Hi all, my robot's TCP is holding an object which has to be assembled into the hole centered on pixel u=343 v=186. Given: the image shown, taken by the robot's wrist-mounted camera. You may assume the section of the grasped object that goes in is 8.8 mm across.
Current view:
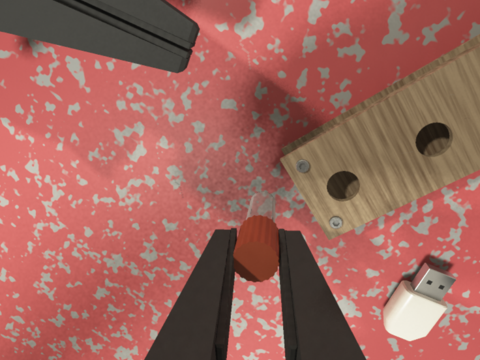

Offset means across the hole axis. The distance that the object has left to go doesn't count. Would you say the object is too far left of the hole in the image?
Yes
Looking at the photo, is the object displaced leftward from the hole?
Yes
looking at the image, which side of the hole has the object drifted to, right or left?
left
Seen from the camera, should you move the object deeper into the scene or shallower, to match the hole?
Shallower
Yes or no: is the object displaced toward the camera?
No
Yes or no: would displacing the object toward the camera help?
Yes
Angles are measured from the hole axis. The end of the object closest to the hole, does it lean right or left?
It leans left.
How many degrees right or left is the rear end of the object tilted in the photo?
2.2° right.
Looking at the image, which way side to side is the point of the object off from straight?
Left
